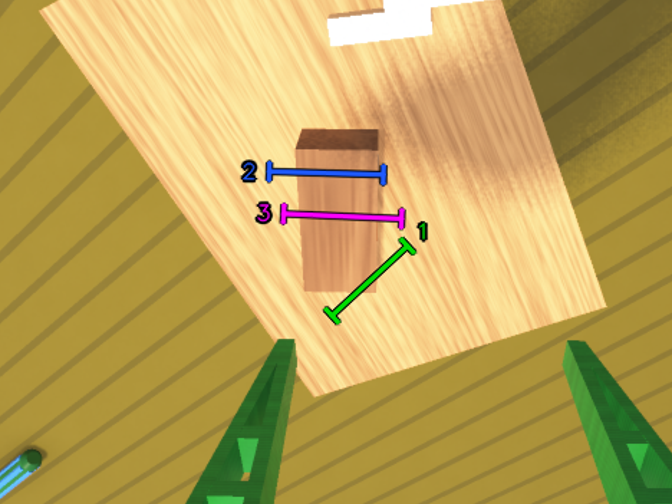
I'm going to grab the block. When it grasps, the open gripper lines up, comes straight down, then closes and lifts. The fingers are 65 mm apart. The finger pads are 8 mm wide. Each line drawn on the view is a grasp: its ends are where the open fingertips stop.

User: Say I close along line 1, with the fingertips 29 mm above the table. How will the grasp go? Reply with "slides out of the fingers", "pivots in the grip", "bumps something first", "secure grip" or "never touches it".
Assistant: never touches it
